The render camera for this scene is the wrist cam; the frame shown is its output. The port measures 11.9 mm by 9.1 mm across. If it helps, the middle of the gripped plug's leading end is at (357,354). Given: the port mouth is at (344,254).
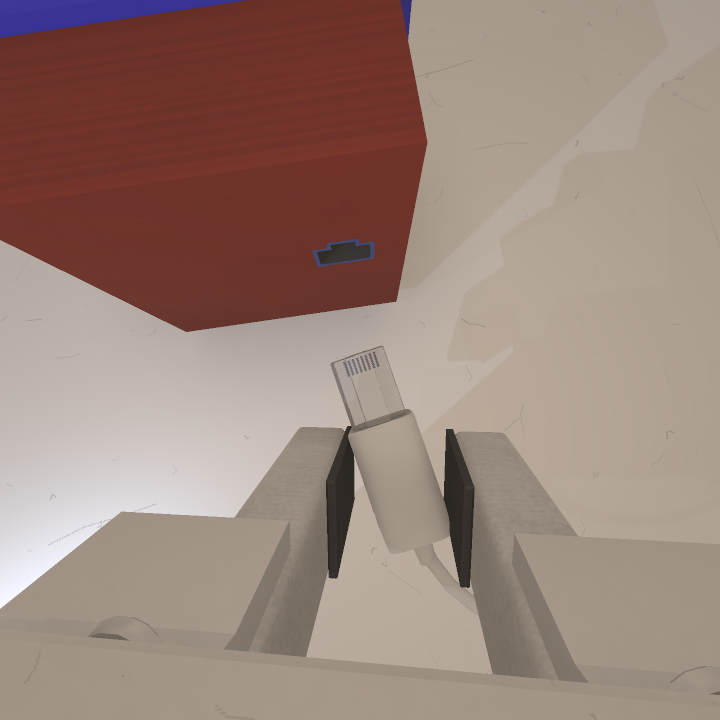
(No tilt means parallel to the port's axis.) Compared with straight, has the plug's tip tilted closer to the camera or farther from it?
Closer to the camera.
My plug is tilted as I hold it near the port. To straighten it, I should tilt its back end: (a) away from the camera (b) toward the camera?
b
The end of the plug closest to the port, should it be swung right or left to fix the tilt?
It should be swung right.
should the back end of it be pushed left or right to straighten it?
left
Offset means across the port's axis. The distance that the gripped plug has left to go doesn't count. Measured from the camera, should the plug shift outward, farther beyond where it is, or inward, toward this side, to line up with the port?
Outward
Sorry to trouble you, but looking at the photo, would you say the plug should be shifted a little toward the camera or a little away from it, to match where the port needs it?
away
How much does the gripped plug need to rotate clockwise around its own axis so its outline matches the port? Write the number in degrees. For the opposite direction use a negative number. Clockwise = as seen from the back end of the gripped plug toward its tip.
3
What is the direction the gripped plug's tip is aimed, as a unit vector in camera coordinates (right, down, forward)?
[-0.32, -0.95, 0.03]
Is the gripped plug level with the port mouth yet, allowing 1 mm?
no
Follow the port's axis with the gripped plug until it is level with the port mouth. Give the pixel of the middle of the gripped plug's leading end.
(342,252)
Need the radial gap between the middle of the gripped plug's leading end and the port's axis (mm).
1
